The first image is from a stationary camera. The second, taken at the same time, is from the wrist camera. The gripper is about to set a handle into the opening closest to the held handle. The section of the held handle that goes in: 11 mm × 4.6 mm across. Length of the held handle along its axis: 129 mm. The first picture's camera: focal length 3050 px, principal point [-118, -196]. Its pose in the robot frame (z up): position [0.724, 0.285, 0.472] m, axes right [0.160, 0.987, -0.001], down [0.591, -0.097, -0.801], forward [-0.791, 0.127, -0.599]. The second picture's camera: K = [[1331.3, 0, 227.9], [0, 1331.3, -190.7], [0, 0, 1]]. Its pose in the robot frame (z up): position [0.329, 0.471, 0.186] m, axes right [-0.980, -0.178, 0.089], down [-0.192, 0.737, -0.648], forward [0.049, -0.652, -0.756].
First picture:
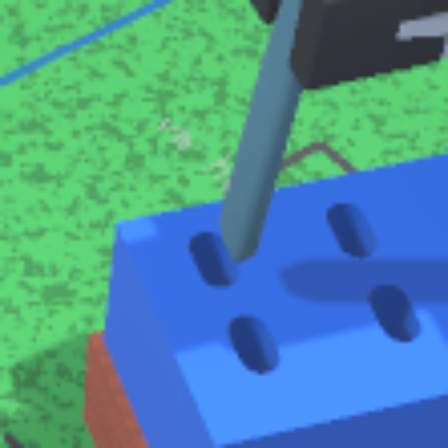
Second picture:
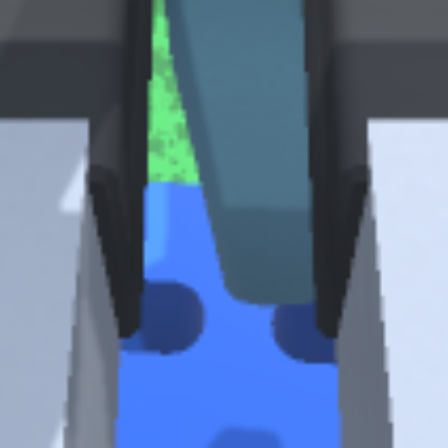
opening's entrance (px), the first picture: [214, 259]
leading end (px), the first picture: [234, 248]
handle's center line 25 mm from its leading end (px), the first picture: [256, 167]
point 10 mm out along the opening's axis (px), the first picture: [219, 225]
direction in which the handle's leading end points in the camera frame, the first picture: [-0.09, 0.70, 0.71]
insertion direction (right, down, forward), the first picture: [-0.02, 0.75, 0.66]
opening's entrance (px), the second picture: [337, 327]
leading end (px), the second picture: [280, 291]
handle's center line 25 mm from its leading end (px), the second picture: [266, 193]
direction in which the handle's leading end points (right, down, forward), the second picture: [0.08, 0.62, 0.78]
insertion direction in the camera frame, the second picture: [0.00, 0.65, 0.76]
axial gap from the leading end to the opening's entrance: 10.6 mm
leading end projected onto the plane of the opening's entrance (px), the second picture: [277, 329]
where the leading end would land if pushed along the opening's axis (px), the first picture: [228, 284]
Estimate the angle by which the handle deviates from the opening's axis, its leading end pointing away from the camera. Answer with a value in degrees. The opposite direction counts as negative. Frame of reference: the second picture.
3
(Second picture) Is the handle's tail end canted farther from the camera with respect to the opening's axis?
no
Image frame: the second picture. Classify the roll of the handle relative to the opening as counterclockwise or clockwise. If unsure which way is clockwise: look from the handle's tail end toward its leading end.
counterclockwise
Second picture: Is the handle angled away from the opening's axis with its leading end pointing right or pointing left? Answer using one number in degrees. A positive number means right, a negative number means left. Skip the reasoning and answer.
4
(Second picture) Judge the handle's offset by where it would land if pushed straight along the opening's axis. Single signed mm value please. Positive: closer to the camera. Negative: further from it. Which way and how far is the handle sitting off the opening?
1.3
